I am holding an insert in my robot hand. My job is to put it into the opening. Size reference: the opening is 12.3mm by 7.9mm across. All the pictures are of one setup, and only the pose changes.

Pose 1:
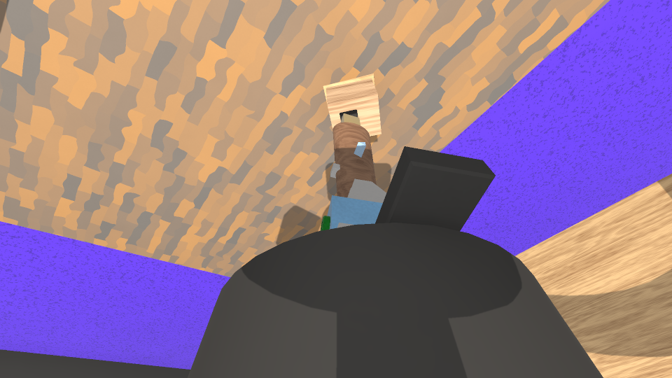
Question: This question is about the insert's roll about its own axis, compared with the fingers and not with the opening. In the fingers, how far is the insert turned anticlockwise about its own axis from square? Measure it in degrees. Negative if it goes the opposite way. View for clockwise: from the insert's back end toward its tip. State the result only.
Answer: -6
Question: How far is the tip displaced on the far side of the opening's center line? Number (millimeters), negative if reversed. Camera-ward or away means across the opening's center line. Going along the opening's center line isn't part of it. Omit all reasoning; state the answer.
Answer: 0
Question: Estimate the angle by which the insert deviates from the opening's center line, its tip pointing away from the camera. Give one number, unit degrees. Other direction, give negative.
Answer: 7
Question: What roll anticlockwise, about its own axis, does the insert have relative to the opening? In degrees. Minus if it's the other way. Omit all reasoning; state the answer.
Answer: -28
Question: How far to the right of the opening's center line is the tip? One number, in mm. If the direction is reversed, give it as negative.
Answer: 0
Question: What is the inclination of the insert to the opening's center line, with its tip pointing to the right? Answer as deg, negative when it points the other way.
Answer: 2
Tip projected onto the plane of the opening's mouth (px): [349, 115]

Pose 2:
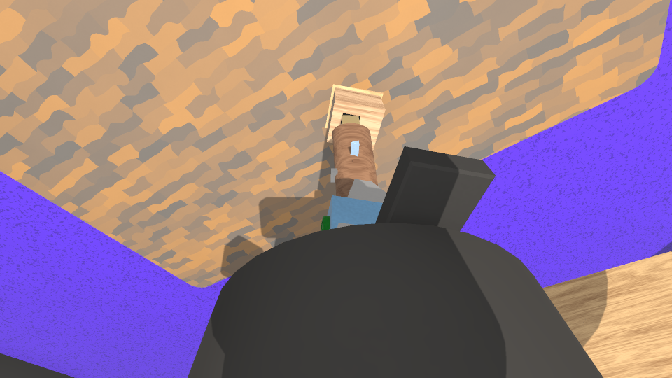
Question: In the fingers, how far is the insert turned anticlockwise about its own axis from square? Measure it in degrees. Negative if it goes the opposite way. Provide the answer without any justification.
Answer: 9
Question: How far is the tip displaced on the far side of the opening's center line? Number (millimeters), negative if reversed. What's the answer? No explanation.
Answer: 0
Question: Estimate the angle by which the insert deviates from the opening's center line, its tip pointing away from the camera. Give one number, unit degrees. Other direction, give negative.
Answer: 0
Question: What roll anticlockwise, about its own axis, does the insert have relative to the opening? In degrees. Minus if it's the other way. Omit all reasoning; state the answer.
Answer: 9
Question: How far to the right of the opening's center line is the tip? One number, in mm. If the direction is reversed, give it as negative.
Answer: 0
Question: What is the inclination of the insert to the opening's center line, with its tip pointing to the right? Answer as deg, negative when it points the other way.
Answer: 0
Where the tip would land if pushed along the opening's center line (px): [349, 119]

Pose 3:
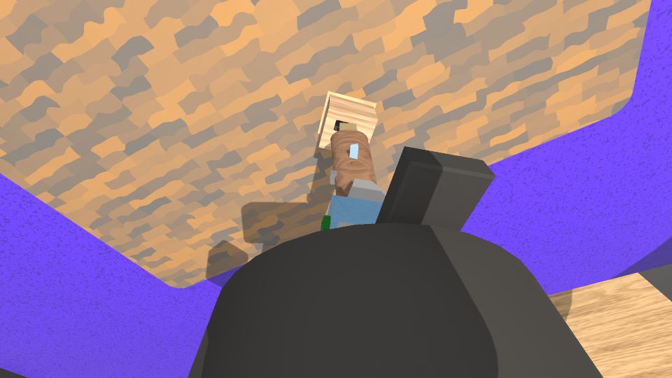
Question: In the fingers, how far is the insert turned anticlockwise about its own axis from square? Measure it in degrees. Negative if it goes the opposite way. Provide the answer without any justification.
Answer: 8
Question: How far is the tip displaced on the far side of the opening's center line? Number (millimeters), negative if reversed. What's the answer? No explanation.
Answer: 1
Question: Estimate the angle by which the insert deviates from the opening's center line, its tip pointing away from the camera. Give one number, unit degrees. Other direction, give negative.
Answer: 2
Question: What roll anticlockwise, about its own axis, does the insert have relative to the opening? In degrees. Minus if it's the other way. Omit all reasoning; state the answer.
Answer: 12
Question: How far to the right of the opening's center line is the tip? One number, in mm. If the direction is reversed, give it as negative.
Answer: 3
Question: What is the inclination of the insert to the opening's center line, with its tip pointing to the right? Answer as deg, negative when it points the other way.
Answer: -1
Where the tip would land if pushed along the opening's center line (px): [347, 127]

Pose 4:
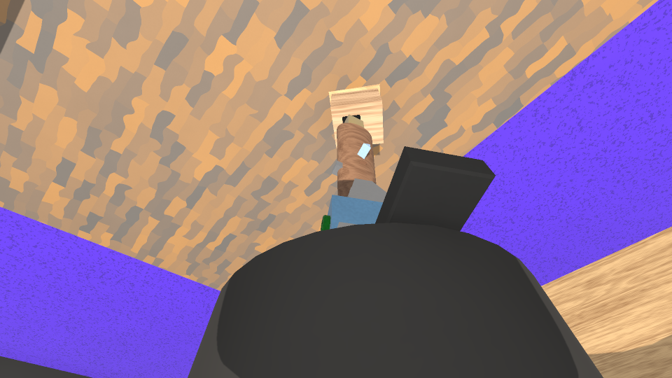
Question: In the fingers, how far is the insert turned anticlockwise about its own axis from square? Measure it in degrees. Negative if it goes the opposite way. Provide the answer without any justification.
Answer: -14
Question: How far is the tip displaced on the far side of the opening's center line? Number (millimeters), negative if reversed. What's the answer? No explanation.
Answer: 0
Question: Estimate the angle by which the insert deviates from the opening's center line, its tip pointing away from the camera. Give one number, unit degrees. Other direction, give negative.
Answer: 1
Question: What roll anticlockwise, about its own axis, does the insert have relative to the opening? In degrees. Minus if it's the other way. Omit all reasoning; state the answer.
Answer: -32
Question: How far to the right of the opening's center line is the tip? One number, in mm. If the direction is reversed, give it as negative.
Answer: 1
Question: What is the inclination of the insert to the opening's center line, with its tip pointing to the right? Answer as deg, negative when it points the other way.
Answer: 1
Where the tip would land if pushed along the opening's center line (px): [353, 121]

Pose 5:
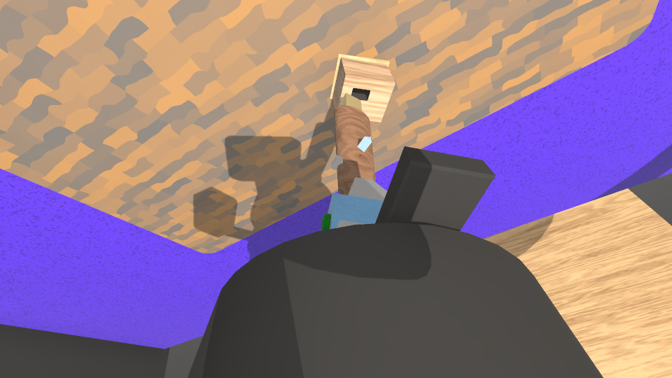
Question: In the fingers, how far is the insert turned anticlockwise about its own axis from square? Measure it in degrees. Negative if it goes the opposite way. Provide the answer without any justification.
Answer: -17
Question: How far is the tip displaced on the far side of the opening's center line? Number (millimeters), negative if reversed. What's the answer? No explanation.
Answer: -4
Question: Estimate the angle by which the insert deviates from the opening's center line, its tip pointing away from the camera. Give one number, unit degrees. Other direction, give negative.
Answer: 4
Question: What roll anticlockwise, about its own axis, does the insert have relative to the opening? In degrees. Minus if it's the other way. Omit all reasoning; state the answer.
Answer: -17
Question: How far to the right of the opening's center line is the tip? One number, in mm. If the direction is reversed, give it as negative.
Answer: -7
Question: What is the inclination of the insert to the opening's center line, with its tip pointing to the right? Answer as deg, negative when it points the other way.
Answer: 5
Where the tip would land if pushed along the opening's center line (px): [348, 93]

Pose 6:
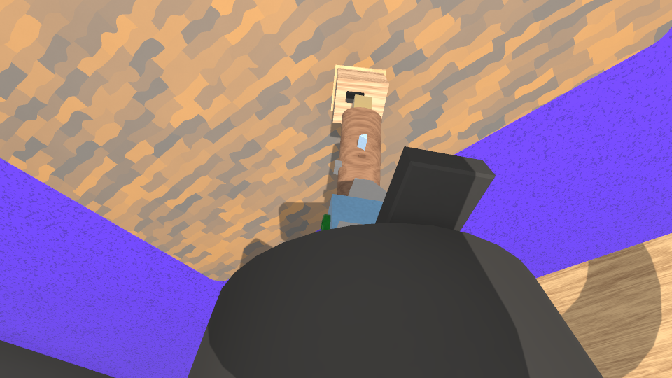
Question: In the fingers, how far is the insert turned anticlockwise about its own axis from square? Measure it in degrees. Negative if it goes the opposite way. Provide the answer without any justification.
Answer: 3
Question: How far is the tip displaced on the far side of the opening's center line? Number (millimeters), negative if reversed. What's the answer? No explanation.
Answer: -1
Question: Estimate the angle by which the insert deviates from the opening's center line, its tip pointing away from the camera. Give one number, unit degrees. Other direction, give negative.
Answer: -8
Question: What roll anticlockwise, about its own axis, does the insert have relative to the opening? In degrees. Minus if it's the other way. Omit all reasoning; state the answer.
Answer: -1
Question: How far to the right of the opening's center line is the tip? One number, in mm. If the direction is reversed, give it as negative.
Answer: 5
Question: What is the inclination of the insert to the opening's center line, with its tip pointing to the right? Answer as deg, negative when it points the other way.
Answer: 7
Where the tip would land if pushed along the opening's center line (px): [361, 95]

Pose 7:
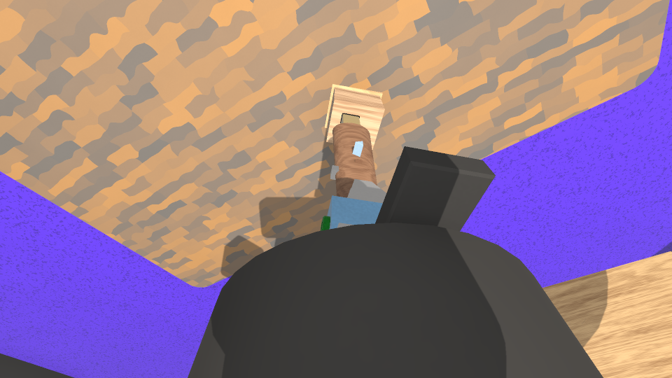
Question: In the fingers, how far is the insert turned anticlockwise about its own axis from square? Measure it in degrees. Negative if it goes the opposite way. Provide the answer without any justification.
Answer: 0
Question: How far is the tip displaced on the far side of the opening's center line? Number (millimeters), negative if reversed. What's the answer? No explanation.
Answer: 0
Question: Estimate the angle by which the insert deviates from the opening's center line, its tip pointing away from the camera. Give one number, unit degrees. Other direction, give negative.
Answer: 0
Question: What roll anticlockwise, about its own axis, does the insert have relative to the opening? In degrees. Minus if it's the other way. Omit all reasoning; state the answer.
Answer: 0
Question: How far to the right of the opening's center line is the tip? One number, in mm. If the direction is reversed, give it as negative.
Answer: 0
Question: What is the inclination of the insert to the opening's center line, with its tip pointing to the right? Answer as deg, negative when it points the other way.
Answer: 0
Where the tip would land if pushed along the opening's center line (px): [349, 119]
